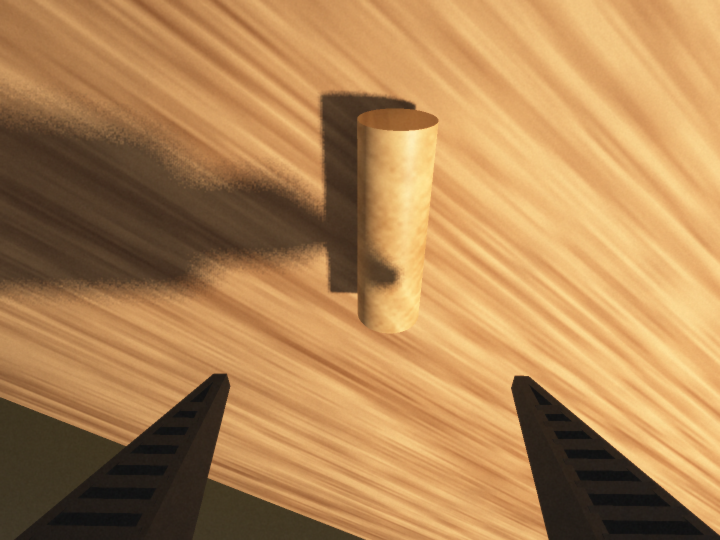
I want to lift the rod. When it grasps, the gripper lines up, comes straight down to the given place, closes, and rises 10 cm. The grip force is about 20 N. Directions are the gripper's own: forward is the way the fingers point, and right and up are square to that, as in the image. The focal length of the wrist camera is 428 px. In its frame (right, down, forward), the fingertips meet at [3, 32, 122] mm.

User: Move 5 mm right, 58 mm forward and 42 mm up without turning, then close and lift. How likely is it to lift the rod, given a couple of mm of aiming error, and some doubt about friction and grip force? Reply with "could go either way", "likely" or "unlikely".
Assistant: likely

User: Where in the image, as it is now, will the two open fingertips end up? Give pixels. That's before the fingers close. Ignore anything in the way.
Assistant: [267, 165] and [505, 164]
